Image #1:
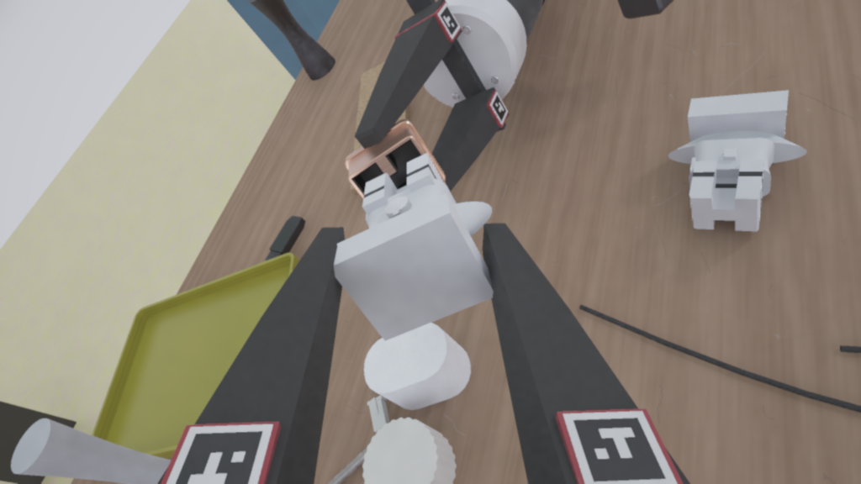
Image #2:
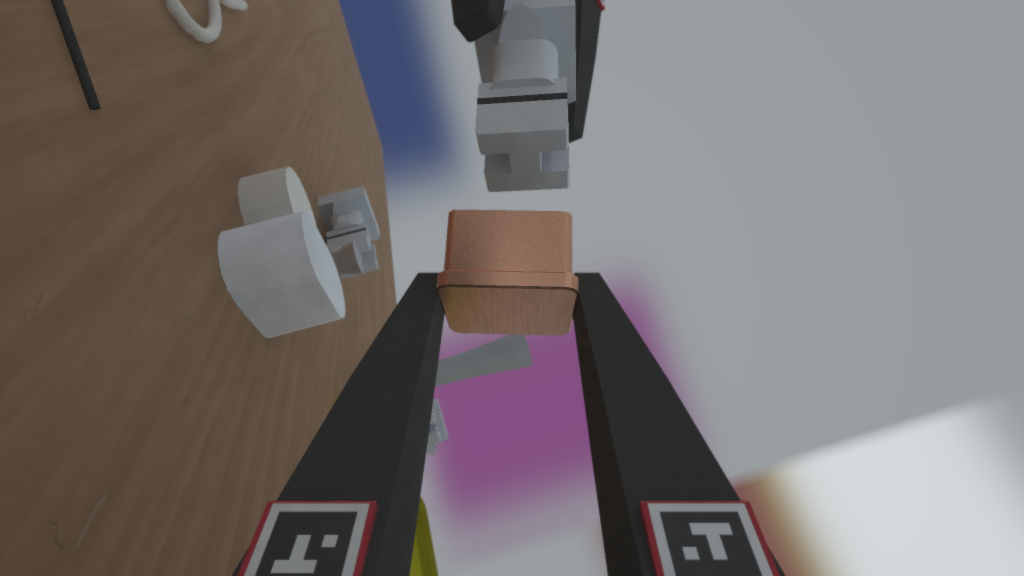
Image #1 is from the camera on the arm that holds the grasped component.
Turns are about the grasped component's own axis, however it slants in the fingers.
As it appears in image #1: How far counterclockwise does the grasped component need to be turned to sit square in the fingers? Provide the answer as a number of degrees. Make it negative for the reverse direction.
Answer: -26
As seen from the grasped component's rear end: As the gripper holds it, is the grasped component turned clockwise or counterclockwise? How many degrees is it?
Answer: counterclockwise, 26 degrees
